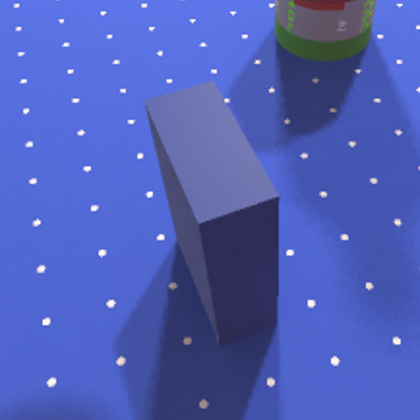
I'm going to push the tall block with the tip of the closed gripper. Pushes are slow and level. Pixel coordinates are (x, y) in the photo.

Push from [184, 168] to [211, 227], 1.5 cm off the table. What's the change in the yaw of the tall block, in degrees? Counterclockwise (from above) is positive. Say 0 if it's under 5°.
0

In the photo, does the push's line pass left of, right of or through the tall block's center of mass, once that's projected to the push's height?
Through it

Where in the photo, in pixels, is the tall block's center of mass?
[217, 222]

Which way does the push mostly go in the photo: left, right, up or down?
down
